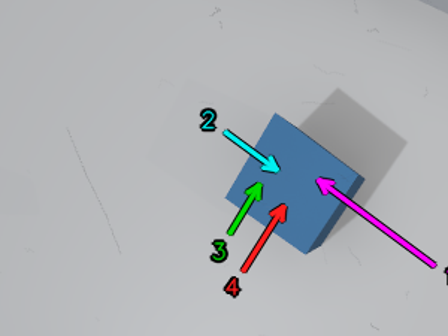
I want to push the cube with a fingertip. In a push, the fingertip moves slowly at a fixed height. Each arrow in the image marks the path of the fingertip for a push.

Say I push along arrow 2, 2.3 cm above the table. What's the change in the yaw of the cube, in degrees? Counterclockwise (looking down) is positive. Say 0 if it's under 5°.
0
